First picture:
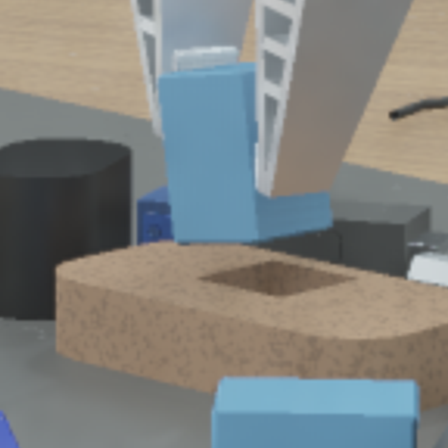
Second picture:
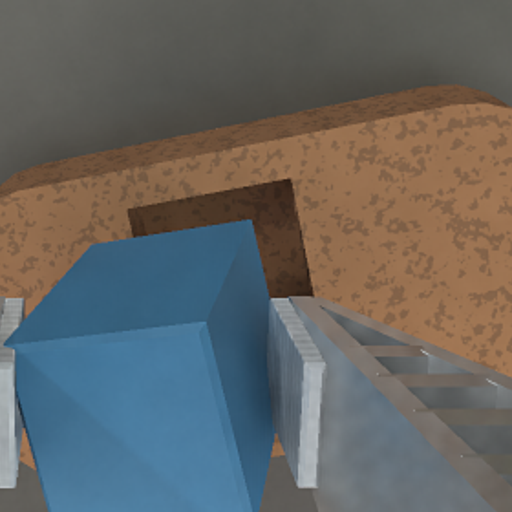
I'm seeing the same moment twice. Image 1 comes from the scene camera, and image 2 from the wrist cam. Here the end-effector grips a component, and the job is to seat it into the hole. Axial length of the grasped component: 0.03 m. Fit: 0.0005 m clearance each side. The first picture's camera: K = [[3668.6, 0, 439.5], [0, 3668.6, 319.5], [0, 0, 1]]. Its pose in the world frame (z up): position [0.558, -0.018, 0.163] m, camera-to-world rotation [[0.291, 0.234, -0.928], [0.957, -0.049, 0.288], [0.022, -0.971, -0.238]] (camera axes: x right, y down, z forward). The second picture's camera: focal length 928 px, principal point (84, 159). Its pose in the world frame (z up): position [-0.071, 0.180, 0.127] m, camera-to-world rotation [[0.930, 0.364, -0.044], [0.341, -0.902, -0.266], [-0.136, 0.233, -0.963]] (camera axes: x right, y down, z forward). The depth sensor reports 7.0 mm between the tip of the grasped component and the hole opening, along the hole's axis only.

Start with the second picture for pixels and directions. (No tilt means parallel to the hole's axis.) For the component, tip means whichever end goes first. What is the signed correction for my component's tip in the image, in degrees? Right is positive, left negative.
-10°
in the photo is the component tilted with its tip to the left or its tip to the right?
right
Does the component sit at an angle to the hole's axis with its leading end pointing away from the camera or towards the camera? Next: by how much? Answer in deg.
1° towards
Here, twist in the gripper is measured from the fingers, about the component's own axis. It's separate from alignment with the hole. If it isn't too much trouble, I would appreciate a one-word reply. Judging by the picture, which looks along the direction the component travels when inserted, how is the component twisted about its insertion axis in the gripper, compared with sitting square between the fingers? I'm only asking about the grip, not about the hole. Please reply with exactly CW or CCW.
CCW
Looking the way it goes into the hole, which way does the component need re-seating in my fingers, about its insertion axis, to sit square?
Clockwise
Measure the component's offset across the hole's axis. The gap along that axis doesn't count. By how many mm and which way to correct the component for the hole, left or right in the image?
4.2 mm right
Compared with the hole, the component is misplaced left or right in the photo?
Left
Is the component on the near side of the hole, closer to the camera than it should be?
No
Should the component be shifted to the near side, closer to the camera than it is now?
Yes
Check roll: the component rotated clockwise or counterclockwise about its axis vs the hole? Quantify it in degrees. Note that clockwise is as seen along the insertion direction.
1° counterclockwise
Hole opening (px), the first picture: (277, 278)
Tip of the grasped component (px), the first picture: (253, 237)
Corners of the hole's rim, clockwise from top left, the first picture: (193, 278), (273, 259), (360, 278), (281, 297)
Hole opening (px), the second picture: (224, 271)
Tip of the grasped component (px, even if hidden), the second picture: (189, 307)
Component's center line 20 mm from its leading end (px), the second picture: (150, 384)
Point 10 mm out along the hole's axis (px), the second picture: (224, 300)
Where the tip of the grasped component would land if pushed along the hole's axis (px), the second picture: (190, 286)
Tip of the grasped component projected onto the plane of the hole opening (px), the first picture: (253, 275)
